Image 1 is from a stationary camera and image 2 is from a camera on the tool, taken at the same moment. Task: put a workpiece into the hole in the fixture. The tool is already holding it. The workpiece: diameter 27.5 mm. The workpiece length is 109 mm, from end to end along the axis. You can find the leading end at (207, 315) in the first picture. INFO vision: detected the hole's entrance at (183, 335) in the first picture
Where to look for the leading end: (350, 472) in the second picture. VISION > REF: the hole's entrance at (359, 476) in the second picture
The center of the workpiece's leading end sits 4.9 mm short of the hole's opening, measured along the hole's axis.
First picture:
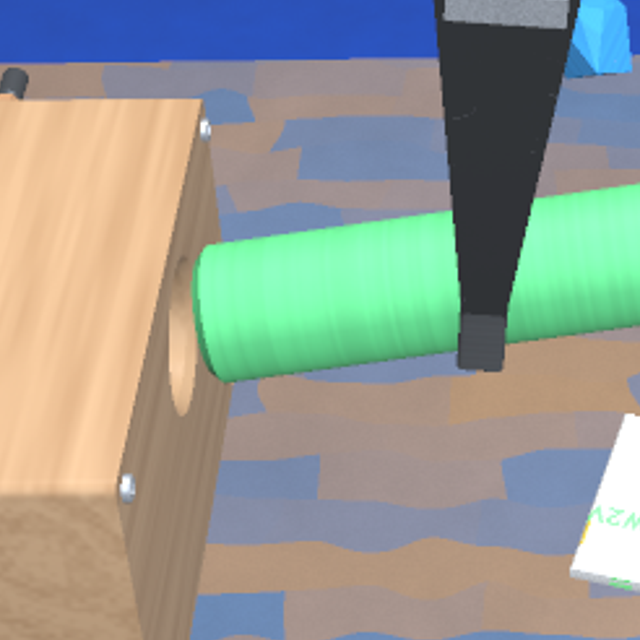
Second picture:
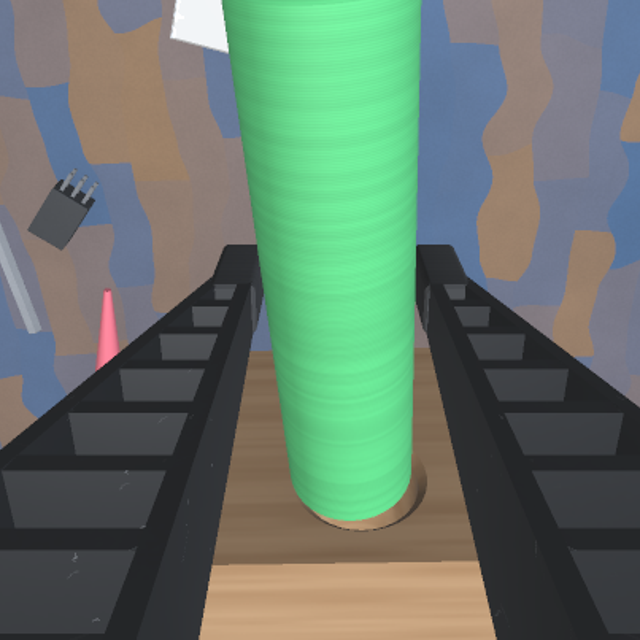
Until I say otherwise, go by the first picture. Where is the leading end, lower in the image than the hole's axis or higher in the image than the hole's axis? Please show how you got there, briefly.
Leading end at (207, 315), hole at (183, 335)
Gap along the axis ≈ 4.9 mm
Pushed straight in, it lands at (182, 315)
Its miss has a component of 20.4 px up in the image
Scale that way ≈ 5.08 px/mm
Offset = 20.4 / 5.08 = 4.0 mm
=> Higher

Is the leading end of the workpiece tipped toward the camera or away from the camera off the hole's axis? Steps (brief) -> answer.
If it were straight, the workpiece would be seen about 81° from end-on
It's seen about 77° from end-on
Its rear end leans 81 - 77 = 4° toward the camera, so its leading end points away from the camera
=> Away

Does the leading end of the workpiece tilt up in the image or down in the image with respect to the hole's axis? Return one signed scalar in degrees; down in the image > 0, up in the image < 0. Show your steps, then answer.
Leading end at (207, 315)
50 mm back along its center line: (456, 280)
If it were straight, that would be at (460, 313)
The difference has a component of 33.3 px up in the image
At about 5.09 px/mm, that's 33.3 / 5.09 = 6.5 mm
Its rear end leans asin(6.5 / 50) = 7° that way, so its leading end points down in the image
=> +7

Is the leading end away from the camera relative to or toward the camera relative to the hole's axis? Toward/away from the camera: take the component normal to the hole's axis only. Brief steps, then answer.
The first picture: leading end at (207, 315), hole at (183, 335)
The second picture: leading end at (350, 472), hole at (359, 476)
Let g be the gap along the axis, d the offset away from the first picture's camera, and s the offset downward in the first picture
s ≈ -4.0 mm
In the first picture it looks 4.7 mm out along the axis: 0.98 g + 0.17 d = 4.7
In the second picture it looks -2.0 mm across the axis (right is positive): -0.77 d + 0.64 s = -2.0
Solving: g = 4.9 mm, d = -0.7 mm
=> Toward

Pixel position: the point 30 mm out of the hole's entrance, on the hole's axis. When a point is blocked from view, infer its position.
(334, 334)

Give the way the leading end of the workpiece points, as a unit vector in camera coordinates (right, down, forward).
[-0.99, 0.14, 0.06]

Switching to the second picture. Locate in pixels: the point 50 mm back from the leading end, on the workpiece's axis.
(340, 303)

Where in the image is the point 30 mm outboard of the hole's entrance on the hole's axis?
(359, 374)

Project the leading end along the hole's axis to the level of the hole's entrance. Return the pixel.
(351, 487)
